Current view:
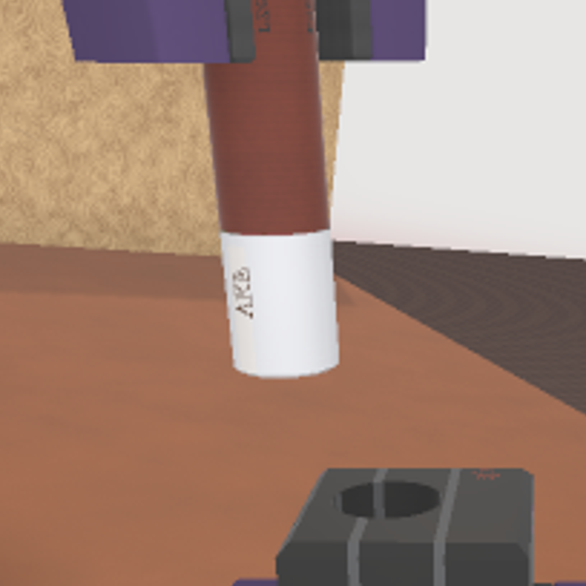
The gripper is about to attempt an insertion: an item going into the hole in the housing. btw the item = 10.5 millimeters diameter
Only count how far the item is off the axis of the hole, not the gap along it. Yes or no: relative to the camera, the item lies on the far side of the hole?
No

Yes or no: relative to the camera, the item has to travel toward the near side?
No

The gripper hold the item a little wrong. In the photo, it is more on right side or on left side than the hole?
Left side

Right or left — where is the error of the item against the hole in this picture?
Left

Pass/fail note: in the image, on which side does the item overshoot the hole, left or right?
Left
